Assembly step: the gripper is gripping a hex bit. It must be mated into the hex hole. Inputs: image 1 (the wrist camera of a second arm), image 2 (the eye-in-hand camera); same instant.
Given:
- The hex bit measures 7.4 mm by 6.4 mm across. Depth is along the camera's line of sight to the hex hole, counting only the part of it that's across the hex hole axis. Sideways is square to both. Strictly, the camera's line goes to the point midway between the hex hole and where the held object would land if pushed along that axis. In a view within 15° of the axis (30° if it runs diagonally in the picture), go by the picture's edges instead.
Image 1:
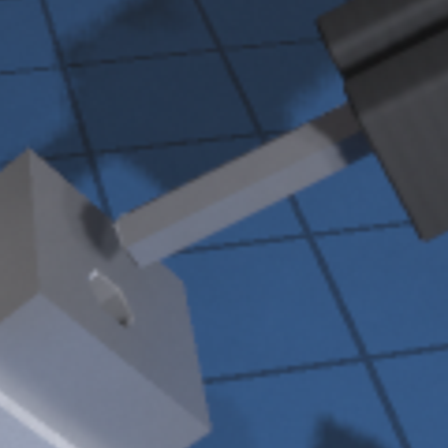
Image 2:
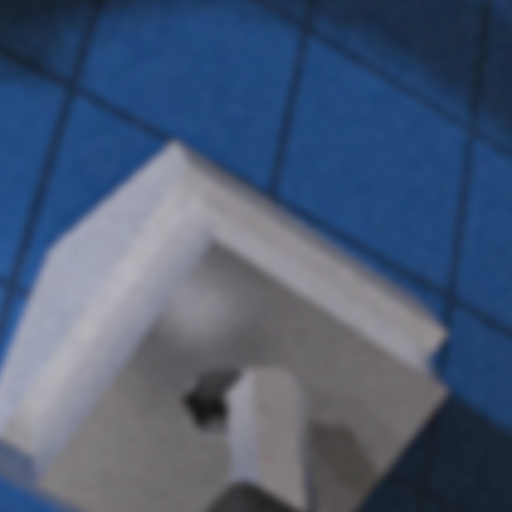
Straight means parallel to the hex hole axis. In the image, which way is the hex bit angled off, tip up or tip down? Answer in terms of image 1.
Tip up

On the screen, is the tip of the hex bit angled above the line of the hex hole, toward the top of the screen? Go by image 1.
Yes

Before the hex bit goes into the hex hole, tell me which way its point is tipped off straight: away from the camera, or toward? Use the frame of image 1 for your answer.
Toward

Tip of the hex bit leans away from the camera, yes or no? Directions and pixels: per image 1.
No

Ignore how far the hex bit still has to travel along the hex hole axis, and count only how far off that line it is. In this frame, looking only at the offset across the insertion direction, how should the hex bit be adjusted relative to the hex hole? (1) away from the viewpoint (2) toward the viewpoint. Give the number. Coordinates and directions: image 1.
1

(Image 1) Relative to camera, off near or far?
Near

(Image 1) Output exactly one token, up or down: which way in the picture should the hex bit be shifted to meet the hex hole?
down
